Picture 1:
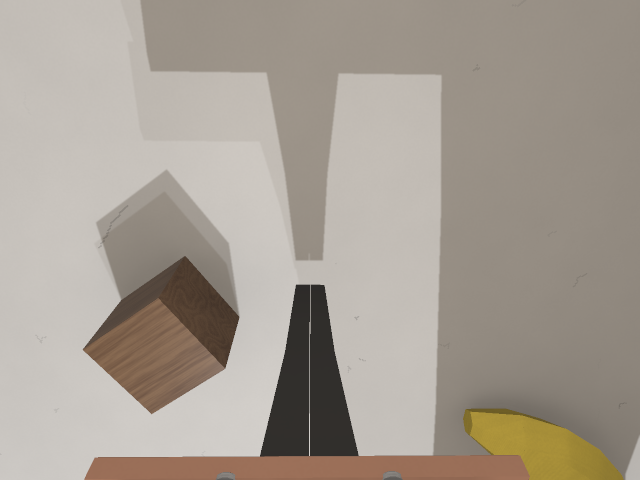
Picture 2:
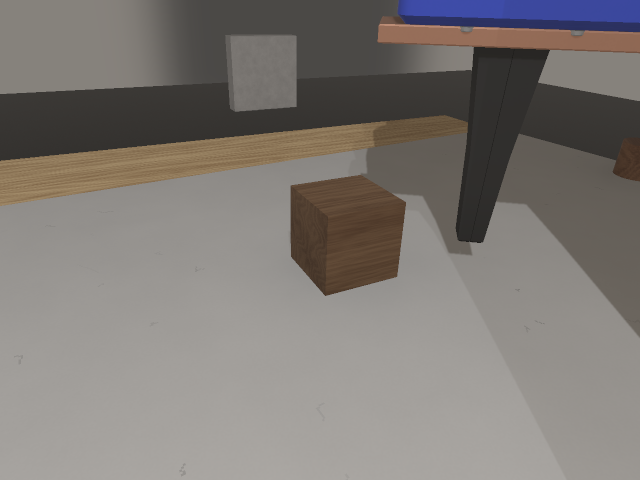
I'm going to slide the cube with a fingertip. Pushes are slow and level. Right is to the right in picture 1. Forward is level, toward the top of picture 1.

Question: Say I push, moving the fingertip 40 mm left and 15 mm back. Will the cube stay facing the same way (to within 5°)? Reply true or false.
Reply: false

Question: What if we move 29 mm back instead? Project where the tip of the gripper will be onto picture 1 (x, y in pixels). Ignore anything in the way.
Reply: (310, 357)

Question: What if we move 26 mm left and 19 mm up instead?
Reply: (233, 321)
